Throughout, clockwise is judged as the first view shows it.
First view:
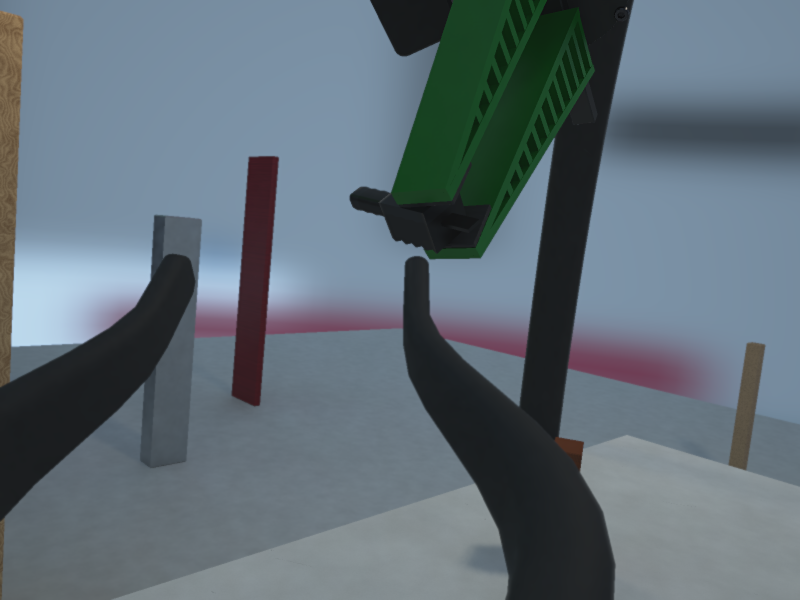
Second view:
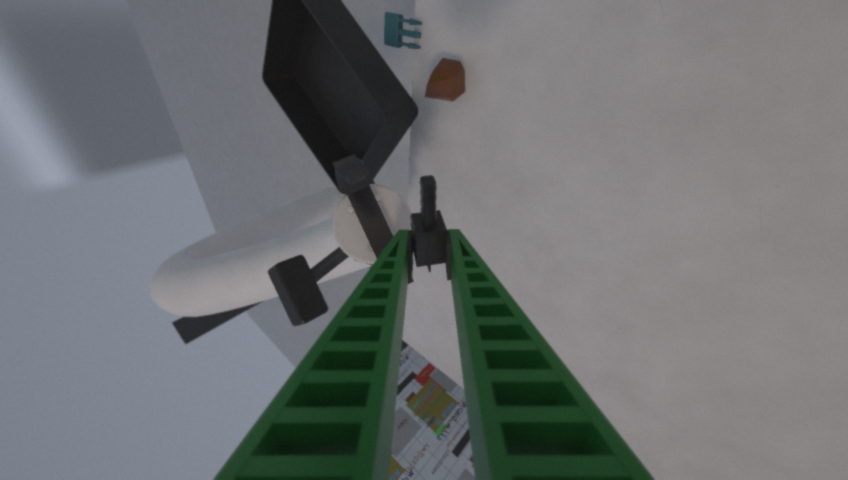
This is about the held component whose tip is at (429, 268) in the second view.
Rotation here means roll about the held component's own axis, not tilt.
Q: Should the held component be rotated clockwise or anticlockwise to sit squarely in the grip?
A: Anticlockwise
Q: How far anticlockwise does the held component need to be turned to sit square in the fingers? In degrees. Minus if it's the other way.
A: 10
